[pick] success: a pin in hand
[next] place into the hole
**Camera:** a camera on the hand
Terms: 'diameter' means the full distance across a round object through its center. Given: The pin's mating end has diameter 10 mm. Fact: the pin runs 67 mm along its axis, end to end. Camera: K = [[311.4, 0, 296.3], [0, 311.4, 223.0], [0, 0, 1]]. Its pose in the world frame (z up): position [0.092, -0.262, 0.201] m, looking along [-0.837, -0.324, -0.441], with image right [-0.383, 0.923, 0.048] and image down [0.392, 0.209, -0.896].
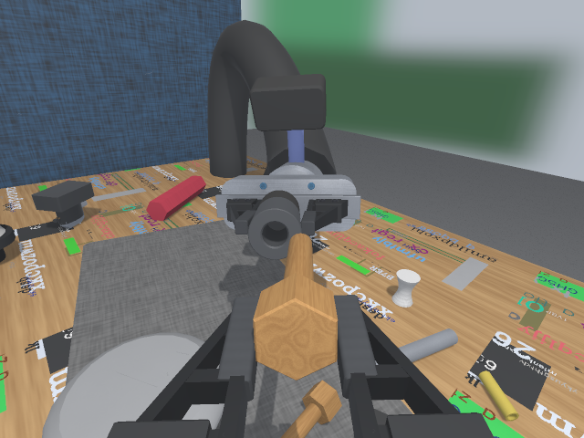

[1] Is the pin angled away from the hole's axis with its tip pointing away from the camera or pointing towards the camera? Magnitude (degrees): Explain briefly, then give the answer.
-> If it were straight, the pin would be seen about 20° from end-on
It's seen about 20° from end-on
Its rear end leans 20 - 20 = 0°
Answer: 0°
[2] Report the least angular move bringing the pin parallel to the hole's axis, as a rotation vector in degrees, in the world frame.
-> [0, 0, 2]
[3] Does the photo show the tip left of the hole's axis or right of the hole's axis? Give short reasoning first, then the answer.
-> Tip at (300, 244), hole at (274, 235)
Gap along the axis ≈ 17.6 mm
Pushed straight in, it lands at (299, 232)
Its miss has a component of 24.7 px right
Scale that way ≈ 2.05 px/mm
Offset = 24.7 / 2.05 = 12.0 mm
Answer: right
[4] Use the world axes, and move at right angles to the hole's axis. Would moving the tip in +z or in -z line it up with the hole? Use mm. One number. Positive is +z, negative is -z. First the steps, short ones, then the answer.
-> Move right ≈ -12.1 mm, along [-0.38, 0.92, -0.01]
Move away from the camera ≈ 2.1 mm, along [0.18, 0.06, -0.98]
z: -12.1 × -0.01 + 2.1 × -0.98 = -1.9 mm
Answer: -1.9
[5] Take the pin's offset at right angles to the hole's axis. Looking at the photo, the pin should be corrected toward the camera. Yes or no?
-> No
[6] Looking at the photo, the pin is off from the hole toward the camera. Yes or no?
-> Yes
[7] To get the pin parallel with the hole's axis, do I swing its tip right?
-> no
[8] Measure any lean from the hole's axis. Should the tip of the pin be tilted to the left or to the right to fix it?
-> The tip should be tilted to the left.
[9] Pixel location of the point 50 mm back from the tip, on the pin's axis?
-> (297, 304)
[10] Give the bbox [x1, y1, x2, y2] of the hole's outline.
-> [261, 222, 287, 247]
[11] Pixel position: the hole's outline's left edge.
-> (261, 234)
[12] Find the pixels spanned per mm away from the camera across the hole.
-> 1.9
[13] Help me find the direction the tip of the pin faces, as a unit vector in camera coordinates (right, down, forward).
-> [0.03, -0.27, 0.96]
